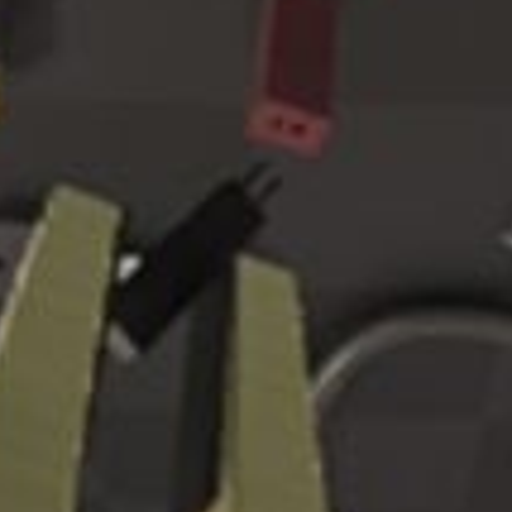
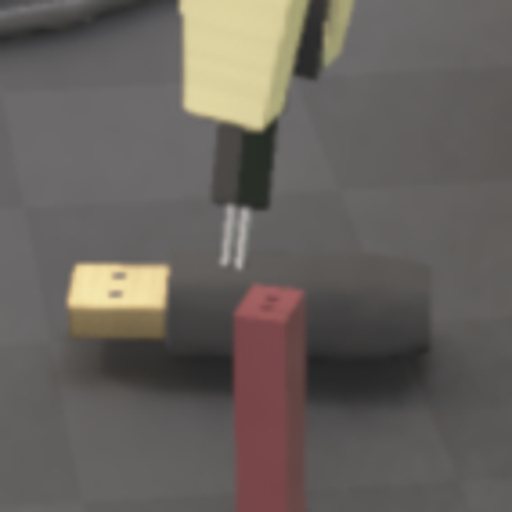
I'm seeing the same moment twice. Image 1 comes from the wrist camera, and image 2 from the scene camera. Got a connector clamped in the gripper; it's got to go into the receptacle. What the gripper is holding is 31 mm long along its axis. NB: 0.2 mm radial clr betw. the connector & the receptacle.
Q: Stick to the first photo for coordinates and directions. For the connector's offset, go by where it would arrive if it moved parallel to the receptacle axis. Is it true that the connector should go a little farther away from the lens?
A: No
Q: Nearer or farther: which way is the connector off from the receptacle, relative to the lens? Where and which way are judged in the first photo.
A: Farther
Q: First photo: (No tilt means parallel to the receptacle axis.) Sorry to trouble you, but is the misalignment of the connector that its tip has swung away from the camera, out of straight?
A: Yes
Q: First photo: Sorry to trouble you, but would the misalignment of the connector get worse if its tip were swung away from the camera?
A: Yes
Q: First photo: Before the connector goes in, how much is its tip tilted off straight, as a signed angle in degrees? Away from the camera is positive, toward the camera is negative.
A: +8°
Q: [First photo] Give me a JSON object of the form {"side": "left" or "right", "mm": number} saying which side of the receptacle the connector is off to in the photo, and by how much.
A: {"side": "left", "mm": 1}
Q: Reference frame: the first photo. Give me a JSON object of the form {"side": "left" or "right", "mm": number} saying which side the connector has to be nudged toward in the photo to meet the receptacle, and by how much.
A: {"side": "right", "mm": 1}
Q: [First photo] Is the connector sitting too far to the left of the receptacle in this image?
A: Yes
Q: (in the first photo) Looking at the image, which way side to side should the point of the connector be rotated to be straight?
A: Left
